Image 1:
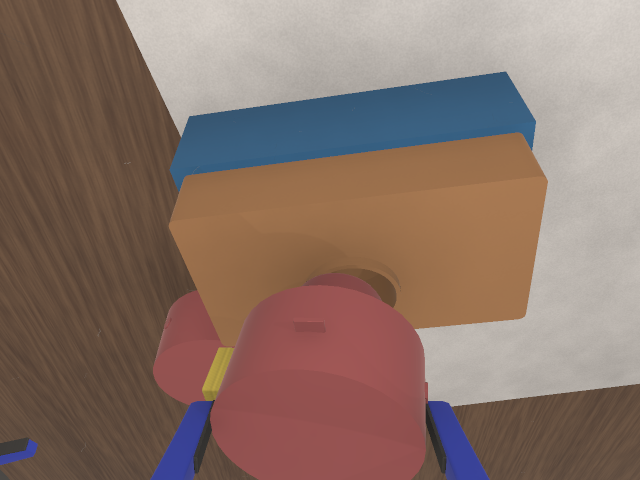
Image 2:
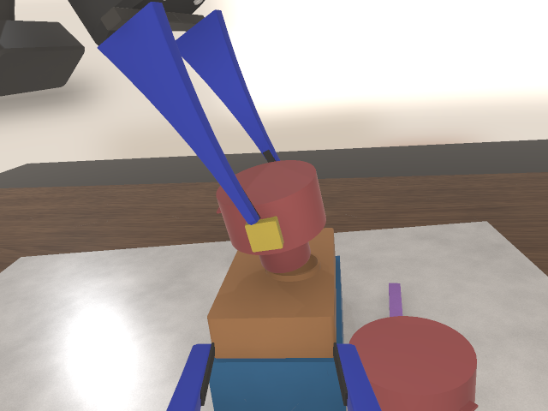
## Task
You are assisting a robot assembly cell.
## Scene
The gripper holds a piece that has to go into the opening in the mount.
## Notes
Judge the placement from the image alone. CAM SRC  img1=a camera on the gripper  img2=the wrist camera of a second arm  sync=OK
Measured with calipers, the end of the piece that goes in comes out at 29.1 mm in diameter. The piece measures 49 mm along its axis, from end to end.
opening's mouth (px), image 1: [352, 299]
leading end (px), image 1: [339, 305]
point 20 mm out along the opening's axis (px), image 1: [355, 348]
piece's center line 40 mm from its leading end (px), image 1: [320, 410]
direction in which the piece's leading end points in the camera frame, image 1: [0.15, -0.59, 0.80]
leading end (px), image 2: [286, 258]
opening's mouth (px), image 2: [292, 262]
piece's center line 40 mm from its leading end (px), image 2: [269, 197]
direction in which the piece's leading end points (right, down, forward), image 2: [0.23, 0.87, 0.43]
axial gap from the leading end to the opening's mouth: 5 mm
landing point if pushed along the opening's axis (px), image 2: [287, 266]
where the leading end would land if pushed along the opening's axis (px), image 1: [338, 295]
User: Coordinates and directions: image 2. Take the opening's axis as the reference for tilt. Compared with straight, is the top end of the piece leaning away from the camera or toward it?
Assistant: Toward
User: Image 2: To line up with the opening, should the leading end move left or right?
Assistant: right
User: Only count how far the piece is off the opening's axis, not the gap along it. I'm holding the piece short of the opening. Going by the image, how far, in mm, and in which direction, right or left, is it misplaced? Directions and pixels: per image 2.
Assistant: 3 mm, left
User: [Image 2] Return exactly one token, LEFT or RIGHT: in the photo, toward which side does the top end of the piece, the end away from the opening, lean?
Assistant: LEFT
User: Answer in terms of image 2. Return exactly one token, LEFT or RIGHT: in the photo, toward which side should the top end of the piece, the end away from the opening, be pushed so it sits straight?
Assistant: RIGHT
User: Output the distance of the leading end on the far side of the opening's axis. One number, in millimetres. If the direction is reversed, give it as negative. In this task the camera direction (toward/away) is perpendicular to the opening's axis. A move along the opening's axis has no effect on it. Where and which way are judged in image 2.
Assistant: -4
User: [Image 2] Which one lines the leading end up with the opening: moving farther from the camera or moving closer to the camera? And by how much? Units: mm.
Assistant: farther, 4 mm
